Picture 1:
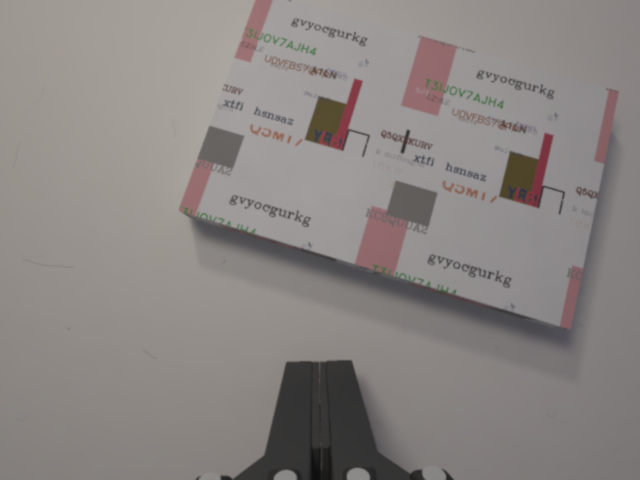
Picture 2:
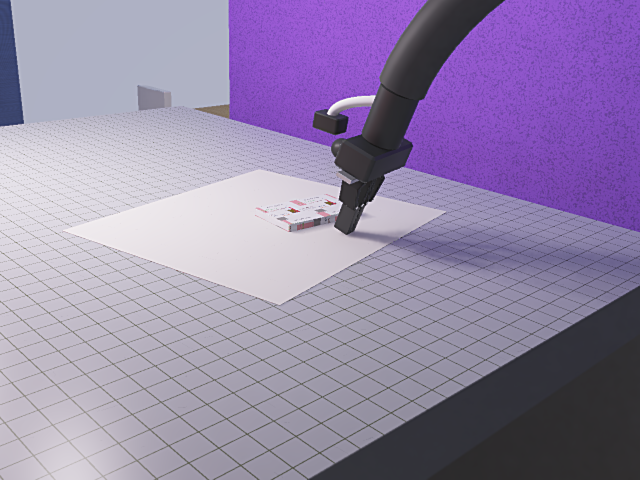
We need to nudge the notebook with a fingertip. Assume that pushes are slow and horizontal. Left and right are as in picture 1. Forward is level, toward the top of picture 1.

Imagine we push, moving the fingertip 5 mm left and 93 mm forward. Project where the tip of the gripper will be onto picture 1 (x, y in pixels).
(306, 130)

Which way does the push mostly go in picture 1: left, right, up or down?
up

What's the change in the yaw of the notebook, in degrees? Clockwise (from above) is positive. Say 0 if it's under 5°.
33
